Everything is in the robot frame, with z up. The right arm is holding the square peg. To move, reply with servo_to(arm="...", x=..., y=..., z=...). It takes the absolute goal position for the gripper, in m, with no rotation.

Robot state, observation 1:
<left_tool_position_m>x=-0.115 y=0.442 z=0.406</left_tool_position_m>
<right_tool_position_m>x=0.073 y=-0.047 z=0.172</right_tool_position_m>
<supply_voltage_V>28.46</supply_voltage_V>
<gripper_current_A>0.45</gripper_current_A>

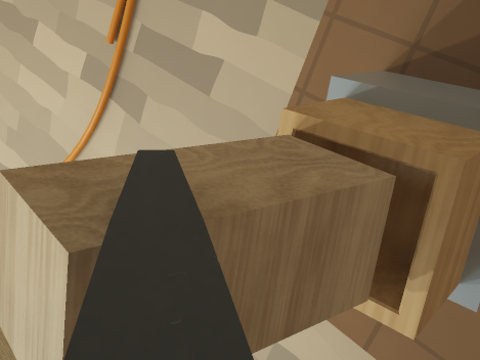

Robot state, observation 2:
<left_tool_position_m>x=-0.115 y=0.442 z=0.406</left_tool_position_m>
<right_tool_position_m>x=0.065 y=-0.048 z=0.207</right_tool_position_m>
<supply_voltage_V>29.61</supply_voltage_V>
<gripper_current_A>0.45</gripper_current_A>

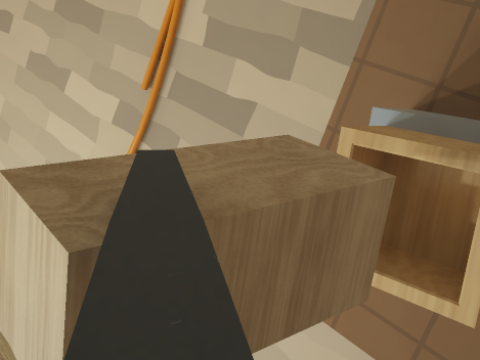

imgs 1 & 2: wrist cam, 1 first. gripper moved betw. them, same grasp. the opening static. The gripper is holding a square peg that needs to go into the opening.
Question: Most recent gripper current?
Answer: 0.45 A
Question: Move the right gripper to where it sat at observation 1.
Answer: servo_to(arm="right", x=0.073, y=-0.047, z=0.172)
